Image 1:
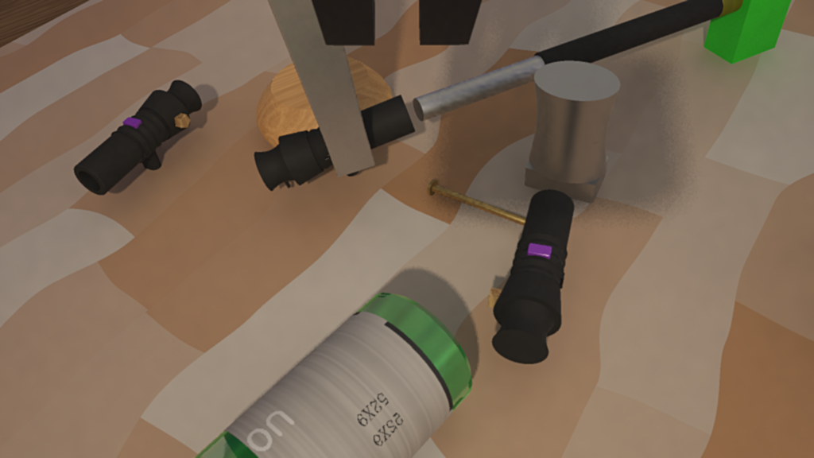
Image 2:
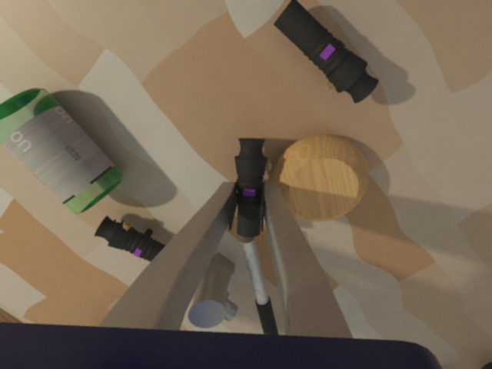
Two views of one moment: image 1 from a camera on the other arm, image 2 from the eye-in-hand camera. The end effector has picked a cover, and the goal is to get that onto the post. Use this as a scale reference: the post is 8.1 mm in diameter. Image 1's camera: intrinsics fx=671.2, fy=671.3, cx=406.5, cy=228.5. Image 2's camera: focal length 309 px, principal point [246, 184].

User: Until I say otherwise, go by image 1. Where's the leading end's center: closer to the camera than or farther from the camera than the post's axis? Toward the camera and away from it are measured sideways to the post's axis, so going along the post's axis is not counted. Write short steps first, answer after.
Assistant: Image 1: leading end at [408, 113], post at [418, 109]
Image 2: leading end at [248, 233], post at [247, 238]
Let g be the gap along the axis, d the offset away from image 1's camera, and s the offset downward in image 1
s ≈ -0.1 mm
In image 1 it looks 3.5 mm out along the axis: 0.95 g + 0.32 d = 3.5
In image 2 it looks 1.6 mm across the axis (right is positive): 0.89 d - 0.45 s = 1.6
Solving: g = 3.1 mm, d = 1.7 mm
Answer: Farther
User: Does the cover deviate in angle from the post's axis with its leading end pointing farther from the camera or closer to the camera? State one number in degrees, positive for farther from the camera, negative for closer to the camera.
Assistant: -18
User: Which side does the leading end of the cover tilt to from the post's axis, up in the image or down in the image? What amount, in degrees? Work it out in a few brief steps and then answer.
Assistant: Leading end at [408, 113]
50 mm back along its center line: [272, 168]
If it were straight, that would be at [267, 163]
The difference has a component of 6.5 px down in the image
At about 3.07 px/mm, that's 6.5 / 3.07 = 2.1 mm
Its tail end leans asin(2.1 / 50) = 2° that way, so its leading end points up in the image
Answer: Up, 2°
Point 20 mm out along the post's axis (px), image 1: [363, 129]
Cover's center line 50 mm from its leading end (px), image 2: [251, 145]
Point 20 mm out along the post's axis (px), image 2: [239, 209]
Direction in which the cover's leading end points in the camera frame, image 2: [-0.03, 0.97, 0.23]
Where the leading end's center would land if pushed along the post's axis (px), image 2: [249, 237]
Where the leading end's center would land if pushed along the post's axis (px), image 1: [416, 110]
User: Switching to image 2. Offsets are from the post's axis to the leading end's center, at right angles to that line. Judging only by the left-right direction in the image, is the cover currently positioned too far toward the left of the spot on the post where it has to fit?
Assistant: No
